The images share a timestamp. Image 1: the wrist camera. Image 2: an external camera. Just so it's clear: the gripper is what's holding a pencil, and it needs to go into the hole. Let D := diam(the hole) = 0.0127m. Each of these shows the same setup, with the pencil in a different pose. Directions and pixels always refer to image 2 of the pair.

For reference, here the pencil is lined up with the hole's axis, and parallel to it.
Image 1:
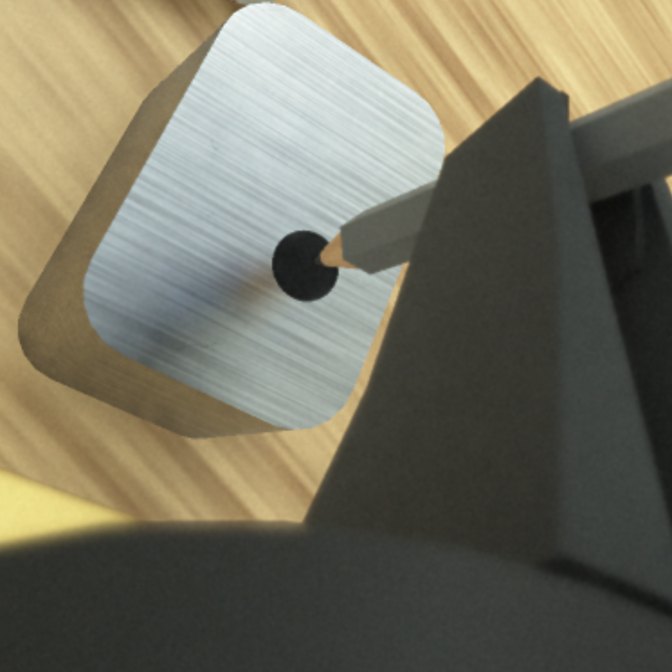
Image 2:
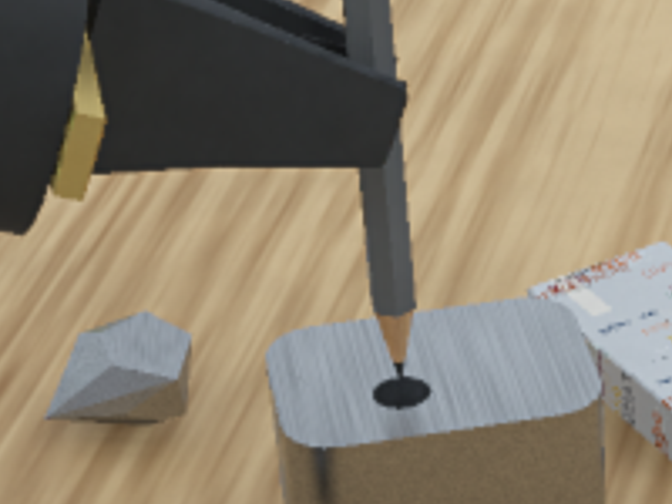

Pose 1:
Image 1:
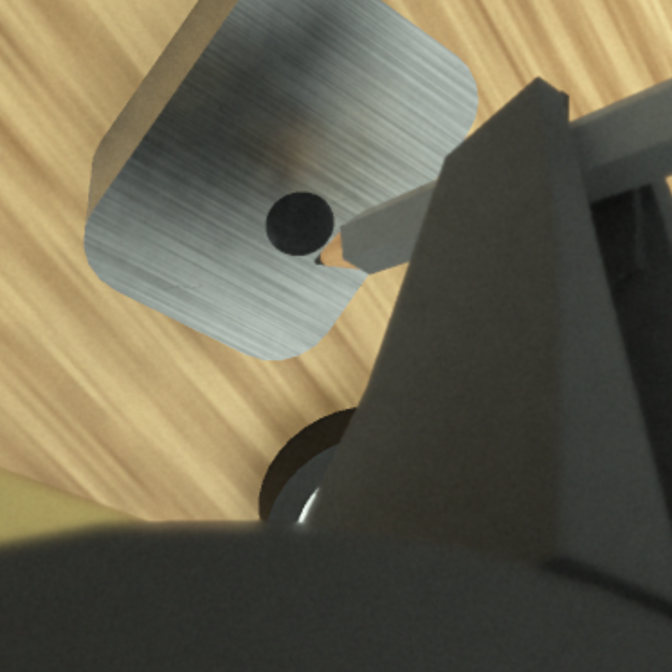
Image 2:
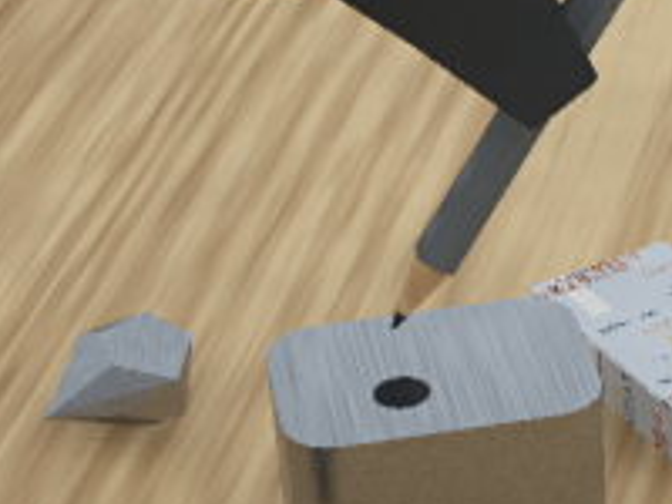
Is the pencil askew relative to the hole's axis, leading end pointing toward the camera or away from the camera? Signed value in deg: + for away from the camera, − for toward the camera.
-5
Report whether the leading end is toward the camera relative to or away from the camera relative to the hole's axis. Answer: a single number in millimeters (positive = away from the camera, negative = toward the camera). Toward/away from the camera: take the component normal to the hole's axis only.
-1
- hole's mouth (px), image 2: (401, 392)
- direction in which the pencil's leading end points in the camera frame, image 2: [-0.52, 0.76, 0.39]

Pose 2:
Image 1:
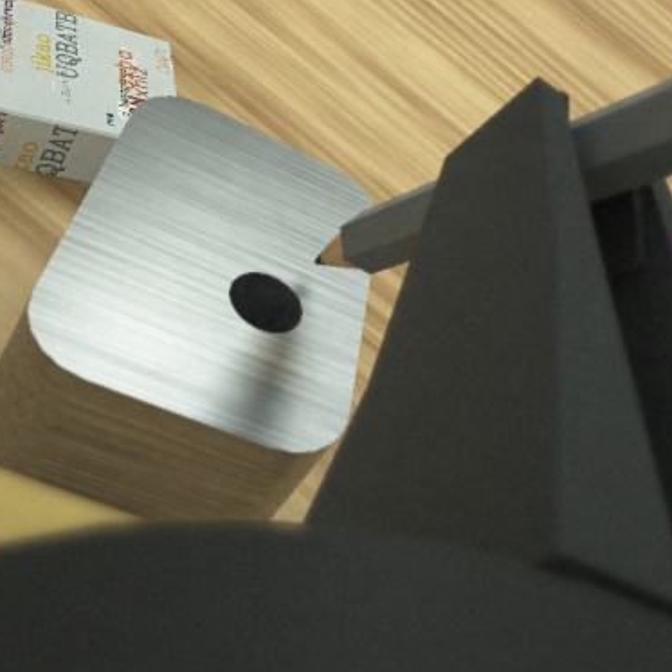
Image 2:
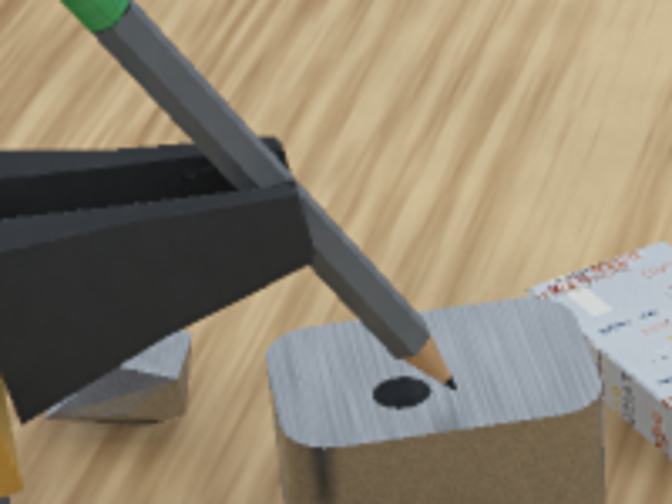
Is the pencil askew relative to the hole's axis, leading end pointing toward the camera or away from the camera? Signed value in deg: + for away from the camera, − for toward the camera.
13
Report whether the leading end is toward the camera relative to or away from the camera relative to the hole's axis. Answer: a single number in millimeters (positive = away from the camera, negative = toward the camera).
-5
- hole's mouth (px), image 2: (401, 392)
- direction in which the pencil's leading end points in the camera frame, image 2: [0.47, 0.52, 0.71]
